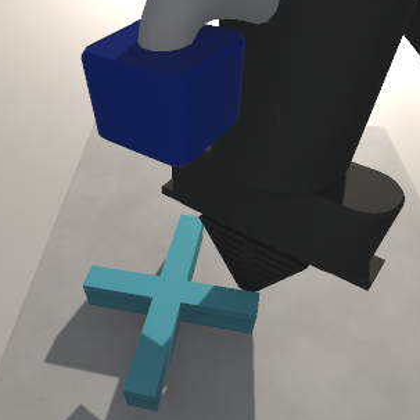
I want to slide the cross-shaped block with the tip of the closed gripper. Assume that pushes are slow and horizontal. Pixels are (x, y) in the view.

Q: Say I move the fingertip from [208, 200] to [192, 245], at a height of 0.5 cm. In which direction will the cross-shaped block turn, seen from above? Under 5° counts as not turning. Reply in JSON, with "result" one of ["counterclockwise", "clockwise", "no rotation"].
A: {"result": "no rotation"}
